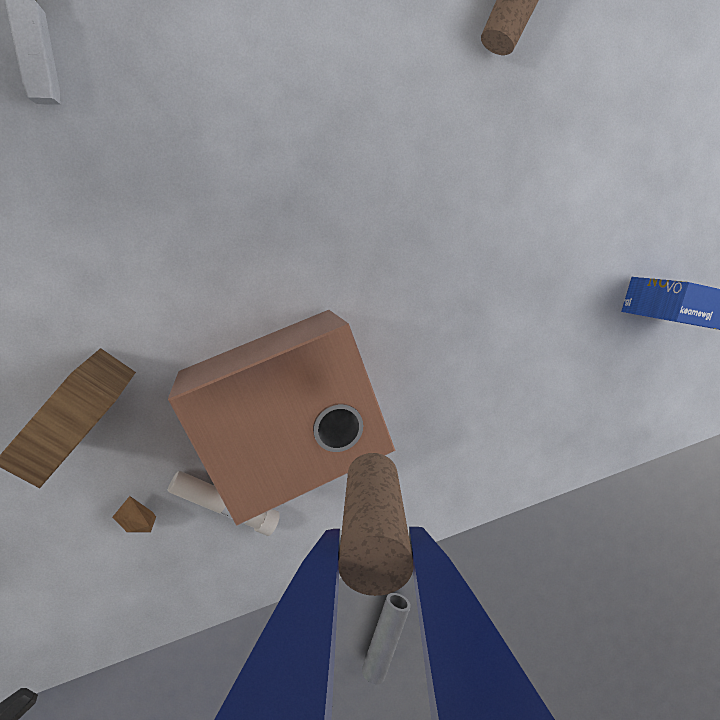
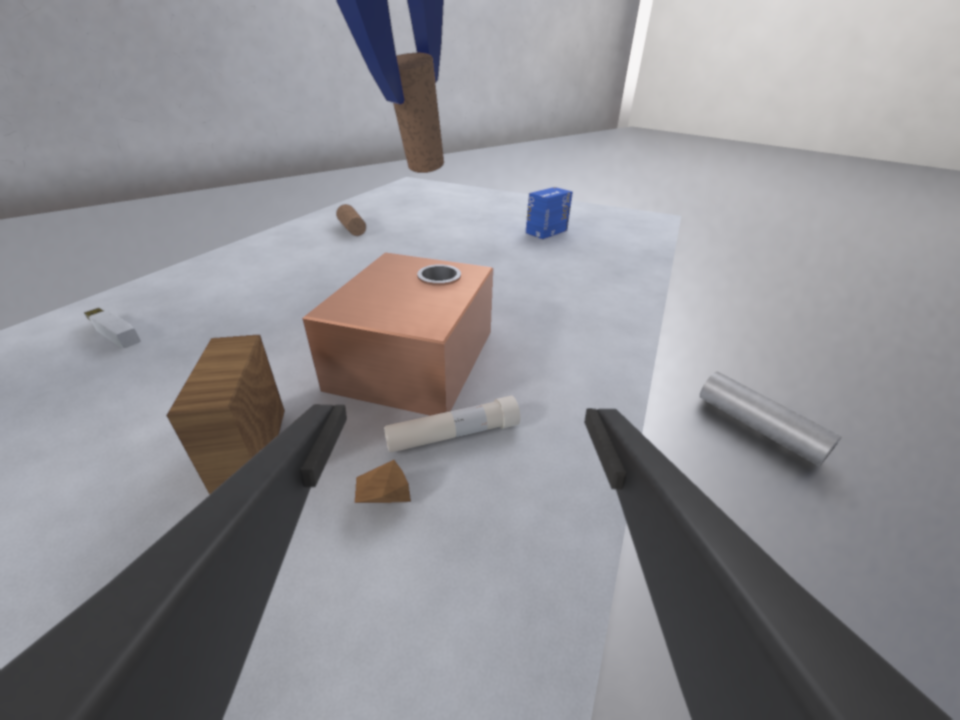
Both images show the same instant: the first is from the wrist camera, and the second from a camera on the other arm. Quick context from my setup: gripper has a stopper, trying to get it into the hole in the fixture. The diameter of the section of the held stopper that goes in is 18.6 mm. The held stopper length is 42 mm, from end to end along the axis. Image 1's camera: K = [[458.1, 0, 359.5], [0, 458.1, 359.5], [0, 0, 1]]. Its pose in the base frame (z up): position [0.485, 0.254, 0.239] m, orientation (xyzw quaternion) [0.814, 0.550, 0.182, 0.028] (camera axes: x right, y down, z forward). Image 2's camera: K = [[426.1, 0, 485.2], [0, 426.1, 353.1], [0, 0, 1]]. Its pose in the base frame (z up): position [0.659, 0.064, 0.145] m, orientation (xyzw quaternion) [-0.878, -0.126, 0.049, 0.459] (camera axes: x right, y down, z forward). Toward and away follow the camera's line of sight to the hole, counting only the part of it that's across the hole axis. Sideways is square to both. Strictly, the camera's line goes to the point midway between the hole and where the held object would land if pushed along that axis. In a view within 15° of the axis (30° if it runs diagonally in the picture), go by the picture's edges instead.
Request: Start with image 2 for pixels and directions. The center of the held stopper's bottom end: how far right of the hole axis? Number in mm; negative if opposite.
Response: -4.3

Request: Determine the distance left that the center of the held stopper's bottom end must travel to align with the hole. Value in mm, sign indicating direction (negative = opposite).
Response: -4.3

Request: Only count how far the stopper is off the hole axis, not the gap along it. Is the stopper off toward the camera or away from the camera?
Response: away from the camera

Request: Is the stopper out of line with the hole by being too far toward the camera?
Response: No

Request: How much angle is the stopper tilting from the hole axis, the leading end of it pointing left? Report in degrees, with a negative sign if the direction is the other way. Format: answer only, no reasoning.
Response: -7

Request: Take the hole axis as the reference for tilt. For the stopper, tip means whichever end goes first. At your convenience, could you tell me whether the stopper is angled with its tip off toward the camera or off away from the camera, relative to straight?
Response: Away
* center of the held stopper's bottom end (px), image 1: (372,474)
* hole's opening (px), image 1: (338,428)
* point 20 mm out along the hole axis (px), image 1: (349,446)
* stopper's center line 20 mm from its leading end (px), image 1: (373,511)
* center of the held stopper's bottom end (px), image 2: (426,163)
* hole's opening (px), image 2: (439,273)
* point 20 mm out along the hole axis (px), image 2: (438,237)
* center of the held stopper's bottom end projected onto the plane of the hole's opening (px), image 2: (431,270)
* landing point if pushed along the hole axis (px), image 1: (337,417)

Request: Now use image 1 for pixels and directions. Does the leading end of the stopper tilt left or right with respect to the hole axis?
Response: right

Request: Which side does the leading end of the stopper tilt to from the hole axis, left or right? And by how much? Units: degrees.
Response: 16° right
